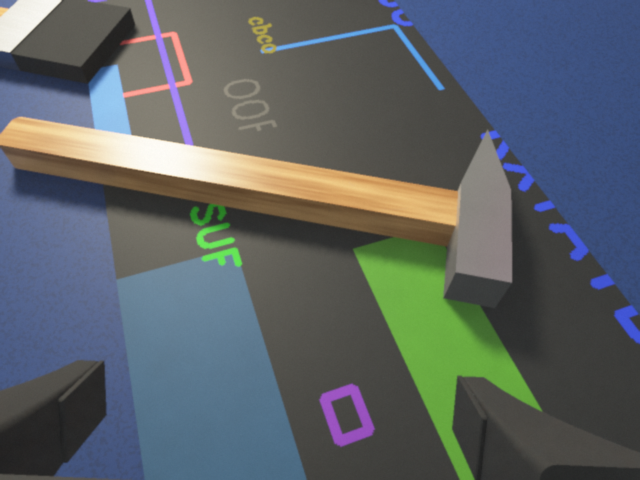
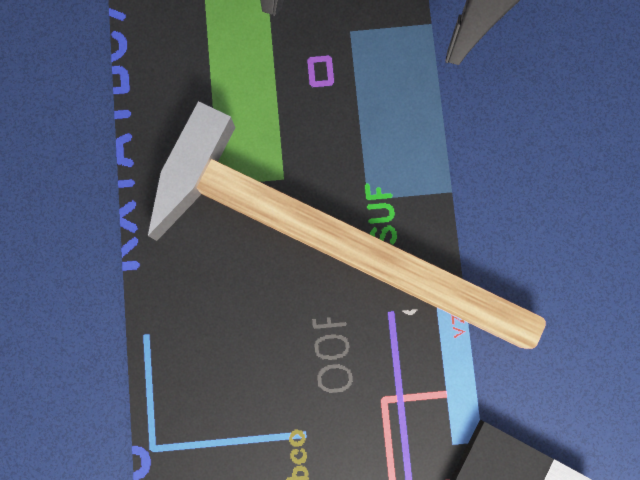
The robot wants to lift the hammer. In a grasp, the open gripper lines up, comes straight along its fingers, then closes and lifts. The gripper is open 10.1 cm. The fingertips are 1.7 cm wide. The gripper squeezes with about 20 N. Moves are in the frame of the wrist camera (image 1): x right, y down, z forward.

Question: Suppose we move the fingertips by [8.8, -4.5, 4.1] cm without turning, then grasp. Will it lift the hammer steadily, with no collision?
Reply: No.

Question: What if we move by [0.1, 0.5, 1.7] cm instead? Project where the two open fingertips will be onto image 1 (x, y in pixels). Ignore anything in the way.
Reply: [131, 388] and [443, 401]

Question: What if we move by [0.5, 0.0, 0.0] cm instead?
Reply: [124, 387] and [472, 402]
